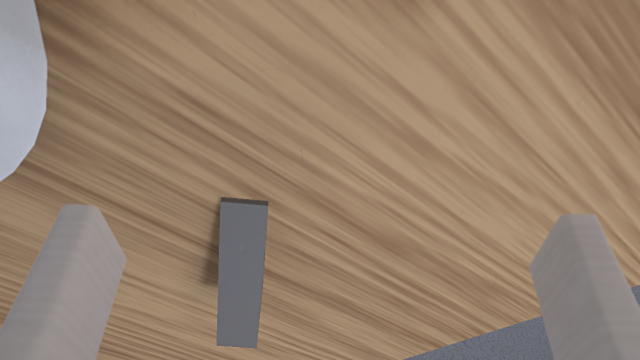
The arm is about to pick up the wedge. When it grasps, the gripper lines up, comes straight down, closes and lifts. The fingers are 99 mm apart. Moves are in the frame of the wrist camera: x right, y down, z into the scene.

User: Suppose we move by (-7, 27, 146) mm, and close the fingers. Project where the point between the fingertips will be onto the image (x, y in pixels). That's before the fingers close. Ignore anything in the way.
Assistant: (309, 258)

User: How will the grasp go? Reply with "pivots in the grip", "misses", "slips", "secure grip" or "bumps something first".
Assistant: slips

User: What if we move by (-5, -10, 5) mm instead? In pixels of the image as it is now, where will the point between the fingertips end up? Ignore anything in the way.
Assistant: (307, 196)

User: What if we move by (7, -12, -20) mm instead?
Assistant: (367, 188)
